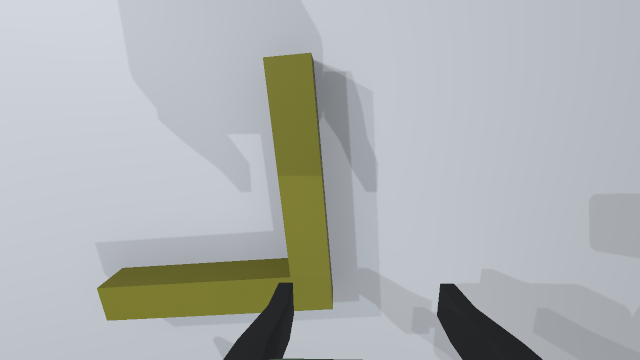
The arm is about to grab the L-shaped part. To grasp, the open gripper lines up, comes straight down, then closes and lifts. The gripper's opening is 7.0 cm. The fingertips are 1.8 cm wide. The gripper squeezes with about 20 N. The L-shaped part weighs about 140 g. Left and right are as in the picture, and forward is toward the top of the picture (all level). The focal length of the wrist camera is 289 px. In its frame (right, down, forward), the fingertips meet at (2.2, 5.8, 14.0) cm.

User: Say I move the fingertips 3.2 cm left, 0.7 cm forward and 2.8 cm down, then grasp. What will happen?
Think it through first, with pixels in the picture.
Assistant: Open fingertips: (245, 255) and (366, 255)
Their height above the table: 2.6 cm
Way in: clear.
Between the pads: nothing. They close 0.3 cm short of it.
Answer: The fingers miss it, and close on air.
